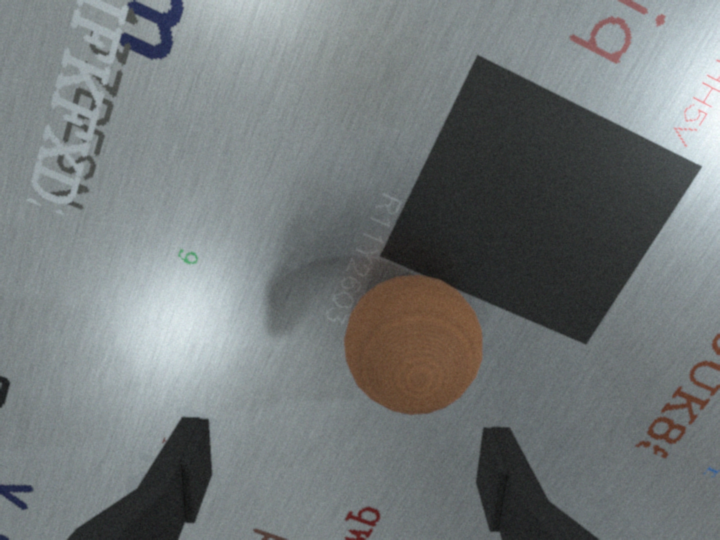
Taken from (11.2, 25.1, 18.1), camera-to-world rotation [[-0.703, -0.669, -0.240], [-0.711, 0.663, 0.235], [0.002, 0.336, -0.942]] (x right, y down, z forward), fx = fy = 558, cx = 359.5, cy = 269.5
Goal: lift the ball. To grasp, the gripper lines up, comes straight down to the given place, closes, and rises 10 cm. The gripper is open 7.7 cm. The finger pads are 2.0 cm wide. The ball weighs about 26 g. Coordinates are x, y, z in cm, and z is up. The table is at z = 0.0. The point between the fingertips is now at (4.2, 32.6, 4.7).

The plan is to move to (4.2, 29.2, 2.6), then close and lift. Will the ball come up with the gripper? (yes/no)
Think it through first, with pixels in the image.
Open fingertips: (299, 338) and (548, 346)
Their height above the table: 2.6 cm
Way in: clear.
The fingers overlap it by 1.8 cm from their tips.
Width at the pads: 4.1 cm
Once gripped, the pads press on it about 10° from head-on.
Weight: about 26 g
Center of mass: (412, 343), 0.3 cm horizontally from the middle of where it's gripped
The pads can hold that.
Answer: yes

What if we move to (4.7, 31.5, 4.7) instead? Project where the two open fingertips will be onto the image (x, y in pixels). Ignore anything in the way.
(222, 413) and (496, 421)

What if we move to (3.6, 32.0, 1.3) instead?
(258, 383) and (481, 390)

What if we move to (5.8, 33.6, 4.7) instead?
(142, 432) and (413, 440)

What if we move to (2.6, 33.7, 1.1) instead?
(248, 428) and (462, 435)
